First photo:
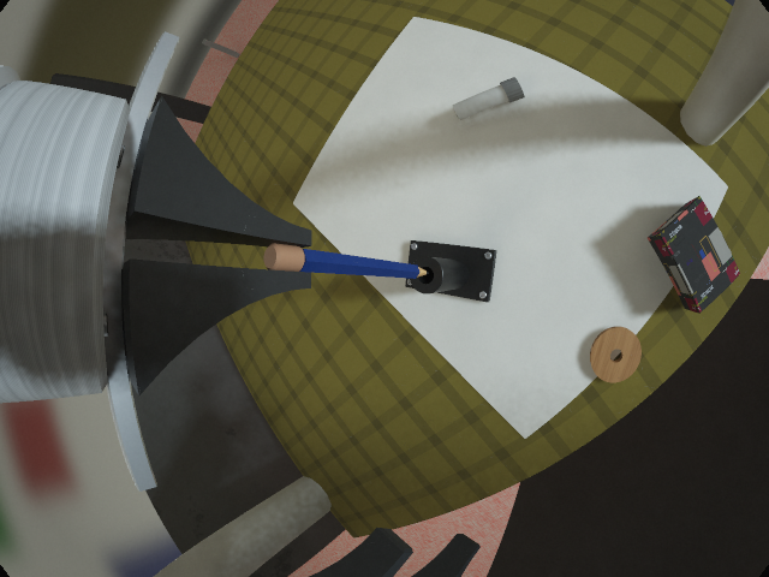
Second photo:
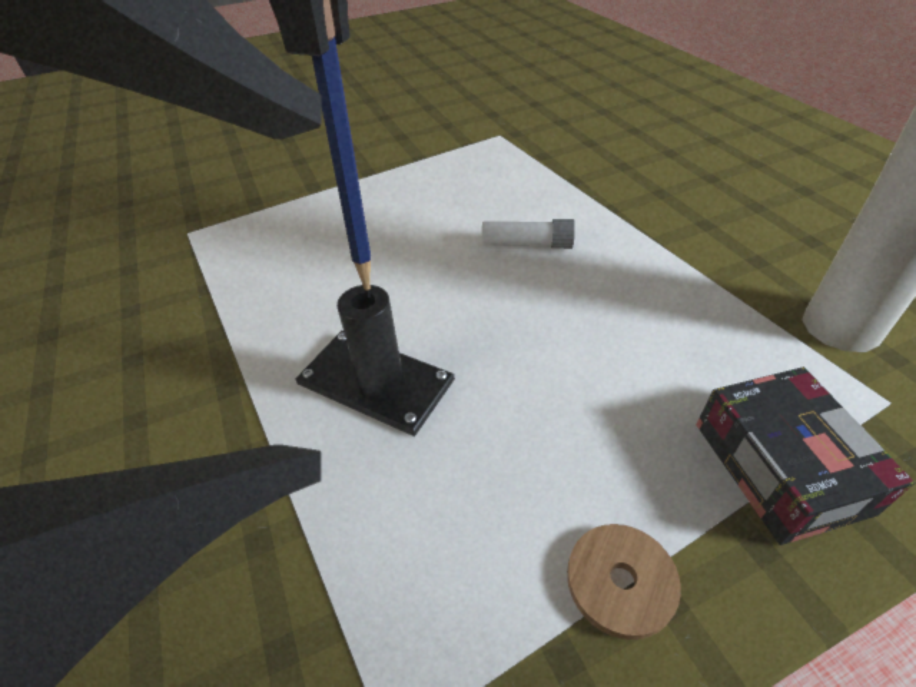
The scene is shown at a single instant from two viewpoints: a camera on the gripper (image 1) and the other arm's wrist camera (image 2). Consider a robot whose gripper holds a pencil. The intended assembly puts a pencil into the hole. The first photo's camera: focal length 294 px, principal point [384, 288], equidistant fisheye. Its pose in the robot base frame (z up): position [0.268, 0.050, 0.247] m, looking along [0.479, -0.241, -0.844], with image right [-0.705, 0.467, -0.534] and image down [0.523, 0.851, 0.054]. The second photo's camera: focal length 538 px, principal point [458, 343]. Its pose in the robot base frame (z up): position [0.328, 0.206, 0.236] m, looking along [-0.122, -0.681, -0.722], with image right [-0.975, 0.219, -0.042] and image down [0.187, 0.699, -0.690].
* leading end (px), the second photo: [368, 297]
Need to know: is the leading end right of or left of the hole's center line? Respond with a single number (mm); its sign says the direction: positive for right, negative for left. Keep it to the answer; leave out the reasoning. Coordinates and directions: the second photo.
3
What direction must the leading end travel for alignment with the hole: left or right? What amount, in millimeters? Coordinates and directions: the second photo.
left, 3 mm
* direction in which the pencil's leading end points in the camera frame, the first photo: [0.54, 0.00, 0.84]
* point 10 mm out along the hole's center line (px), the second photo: [359, 284]
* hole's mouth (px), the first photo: [425, 275]
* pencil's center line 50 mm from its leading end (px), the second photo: [351, 201]
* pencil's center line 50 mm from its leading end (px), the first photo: [388, 268]
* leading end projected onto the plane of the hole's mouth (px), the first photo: [429, 273]
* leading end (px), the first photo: [428, 273]
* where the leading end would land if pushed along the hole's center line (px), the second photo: [369, 300]
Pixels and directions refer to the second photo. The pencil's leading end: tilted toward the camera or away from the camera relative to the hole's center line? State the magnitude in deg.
toward, 2.7 deg
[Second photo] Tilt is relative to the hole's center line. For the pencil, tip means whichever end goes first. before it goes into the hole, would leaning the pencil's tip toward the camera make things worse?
yes
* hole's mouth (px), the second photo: [363, 301]
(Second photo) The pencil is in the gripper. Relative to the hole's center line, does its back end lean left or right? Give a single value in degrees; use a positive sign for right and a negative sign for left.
1.5
